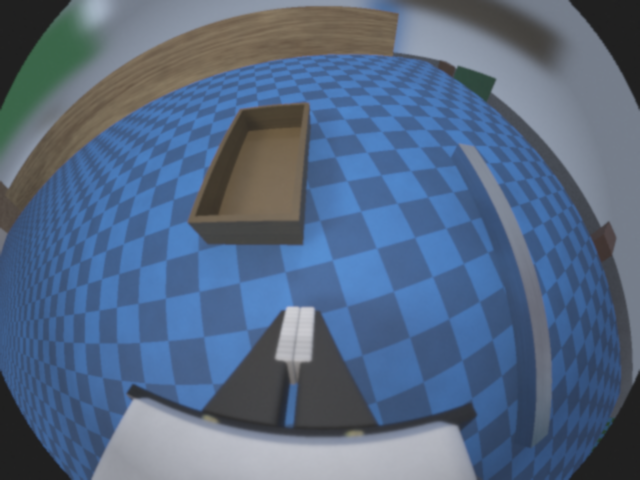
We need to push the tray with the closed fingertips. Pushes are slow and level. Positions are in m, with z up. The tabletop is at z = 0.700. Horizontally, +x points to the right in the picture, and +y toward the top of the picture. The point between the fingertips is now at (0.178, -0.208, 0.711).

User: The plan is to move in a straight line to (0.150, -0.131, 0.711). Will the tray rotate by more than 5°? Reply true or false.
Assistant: false
